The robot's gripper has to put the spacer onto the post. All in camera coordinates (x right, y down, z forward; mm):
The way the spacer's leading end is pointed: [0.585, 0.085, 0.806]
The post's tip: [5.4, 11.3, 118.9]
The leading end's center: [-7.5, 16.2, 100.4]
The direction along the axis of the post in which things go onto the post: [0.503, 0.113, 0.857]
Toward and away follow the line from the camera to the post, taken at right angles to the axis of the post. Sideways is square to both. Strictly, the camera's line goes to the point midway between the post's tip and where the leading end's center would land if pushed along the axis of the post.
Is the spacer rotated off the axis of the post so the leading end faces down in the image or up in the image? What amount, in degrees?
Up, 1°
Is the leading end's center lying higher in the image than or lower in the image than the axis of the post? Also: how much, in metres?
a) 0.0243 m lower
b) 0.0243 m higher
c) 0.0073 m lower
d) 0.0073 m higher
c
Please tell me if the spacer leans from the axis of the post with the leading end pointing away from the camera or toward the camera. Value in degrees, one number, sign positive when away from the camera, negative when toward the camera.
-6
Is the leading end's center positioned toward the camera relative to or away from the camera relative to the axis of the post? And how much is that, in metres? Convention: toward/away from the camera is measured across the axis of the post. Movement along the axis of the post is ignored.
Away, 0.0021 m
